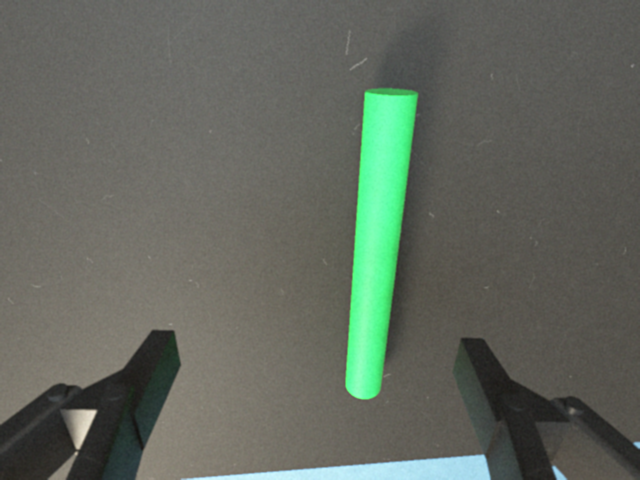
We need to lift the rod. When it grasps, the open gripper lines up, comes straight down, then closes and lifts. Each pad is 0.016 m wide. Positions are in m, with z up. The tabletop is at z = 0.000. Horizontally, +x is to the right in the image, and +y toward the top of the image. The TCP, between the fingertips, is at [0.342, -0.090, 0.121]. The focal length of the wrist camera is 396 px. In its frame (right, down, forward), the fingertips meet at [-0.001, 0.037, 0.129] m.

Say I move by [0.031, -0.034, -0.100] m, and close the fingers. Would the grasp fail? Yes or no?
Yes

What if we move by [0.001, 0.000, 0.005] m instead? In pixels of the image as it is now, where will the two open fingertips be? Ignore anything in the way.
[174, 361] and [462, 368]

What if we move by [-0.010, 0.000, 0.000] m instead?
[148, 348] and [426, 355]
